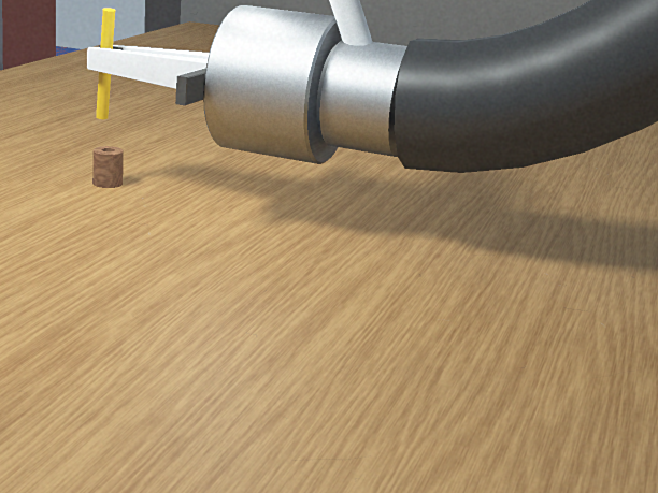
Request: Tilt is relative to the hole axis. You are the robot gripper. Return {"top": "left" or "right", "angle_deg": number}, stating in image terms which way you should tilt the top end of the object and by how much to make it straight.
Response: {"top": "left", "angle_deg": 3}

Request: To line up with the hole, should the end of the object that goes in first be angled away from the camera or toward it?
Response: toward

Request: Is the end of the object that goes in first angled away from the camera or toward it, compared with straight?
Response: away

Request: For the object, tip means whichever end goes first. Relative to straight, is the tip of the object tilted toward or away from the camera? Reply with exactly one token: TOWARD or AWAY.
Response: AWAY

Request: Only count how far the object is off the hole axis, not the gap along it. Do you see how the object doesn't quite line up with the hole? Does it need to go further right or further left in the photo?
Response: It needs to go further right.

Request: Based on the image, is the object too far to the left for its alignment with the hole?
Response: Yes

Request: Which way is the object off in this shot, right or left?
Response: It's off to the left.
